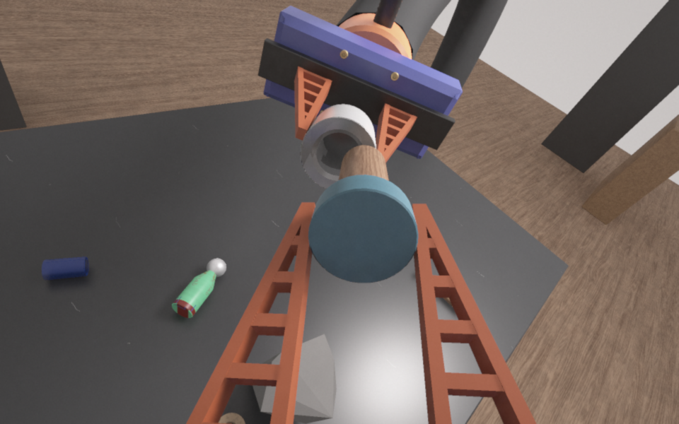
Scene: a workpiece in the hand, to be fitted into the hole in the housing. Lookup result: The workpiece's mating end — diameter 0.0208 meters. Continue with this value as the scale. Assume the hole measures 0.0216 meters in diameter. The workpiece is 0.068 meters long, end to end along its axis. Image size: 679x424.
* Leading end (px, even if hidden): (363, 166)
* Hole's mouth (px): (338, 156)
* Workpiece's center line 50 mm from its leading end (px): (362, 213)
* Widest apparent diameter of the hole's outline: 45 px
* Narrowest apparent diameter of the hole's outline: 43 px
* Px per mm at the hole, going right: 2.1
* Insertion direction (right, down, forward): [0.07, -0.44, 0.89]
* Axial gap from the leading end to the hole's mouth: 3.1 mm
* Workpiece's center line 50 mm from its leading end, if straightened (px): (362, 213)
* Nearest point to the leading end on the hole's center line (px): (337, 157)
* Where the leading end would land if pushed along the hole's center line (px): (363, 164)

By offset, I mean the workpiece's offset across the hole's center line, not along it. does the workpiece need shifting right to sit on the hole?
no

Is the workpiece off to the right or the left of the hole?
It's off to the right.

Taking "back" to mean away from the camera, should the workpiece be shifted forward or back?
forward

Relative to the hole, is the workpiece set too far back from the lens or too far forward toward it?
Too far back from the lens, 2.4 mm.
